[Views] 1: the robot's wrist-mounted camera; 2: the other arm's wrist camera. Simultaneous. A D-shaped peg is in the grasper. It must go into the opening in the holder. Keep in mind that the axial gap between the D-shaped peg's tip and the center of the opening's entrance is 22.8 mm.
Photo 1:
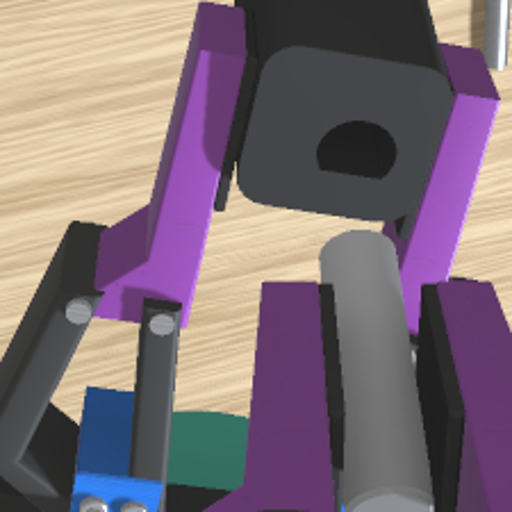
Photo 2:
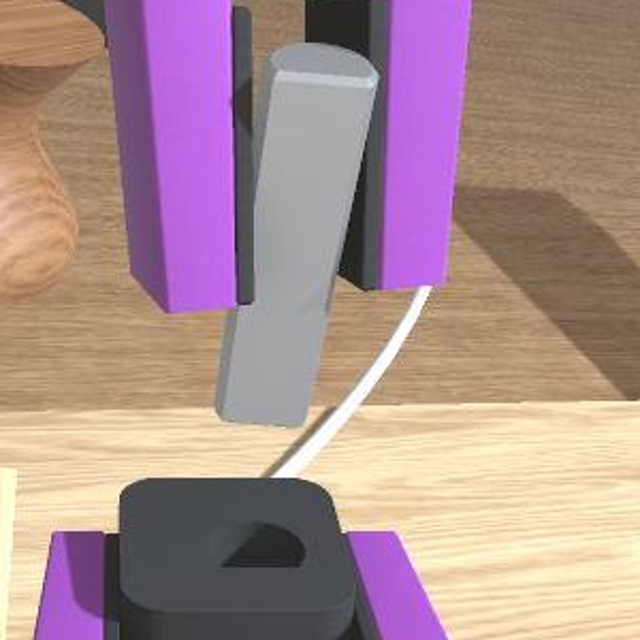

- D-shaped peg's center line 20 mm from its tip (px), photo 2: (284, 273)
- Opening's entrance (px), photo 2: (255, 549)
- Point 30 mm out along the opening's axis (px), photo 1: (373, 271)
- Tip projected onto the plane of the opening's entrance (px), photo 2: (248, 559)
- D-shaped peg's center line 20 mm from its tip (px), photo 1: (370, 359)
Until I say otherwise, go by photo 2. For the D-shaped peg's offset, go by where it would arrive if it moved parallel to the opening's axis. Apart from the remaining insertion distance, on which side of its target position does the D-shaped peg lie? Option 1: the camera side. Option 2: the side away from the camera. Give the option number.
1
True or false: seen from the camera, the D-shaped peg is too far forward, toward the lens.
True
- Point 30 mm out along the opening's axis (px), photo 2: (271, 350)
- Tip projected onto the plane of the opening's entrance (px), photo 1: (345, 165)
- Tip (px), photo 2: (259, 411)
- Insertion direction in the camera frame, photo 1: [-0.03, -0.61, 0.79]
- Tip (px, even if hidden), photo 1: (357, 252)
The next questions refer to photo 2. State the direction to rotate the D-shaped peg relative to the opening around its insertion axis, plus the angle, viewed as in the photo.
counterclockwise, 3.9°
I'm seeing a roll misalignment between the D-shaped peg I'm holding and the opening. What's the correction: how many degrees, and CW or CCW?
3.9° CCW
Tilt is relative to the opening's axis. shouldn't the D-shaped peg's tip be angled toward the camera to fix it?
yes
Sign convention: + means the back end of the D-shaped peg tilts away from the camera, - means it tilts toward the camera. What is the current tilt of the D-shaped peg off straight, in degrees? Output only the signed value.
-8.9
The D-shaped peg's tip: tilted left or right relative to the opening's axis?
Left
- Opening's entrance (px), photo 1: (356, 154)
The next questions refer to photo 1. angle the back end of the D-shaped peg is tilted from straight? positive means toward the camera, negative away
-10.0°
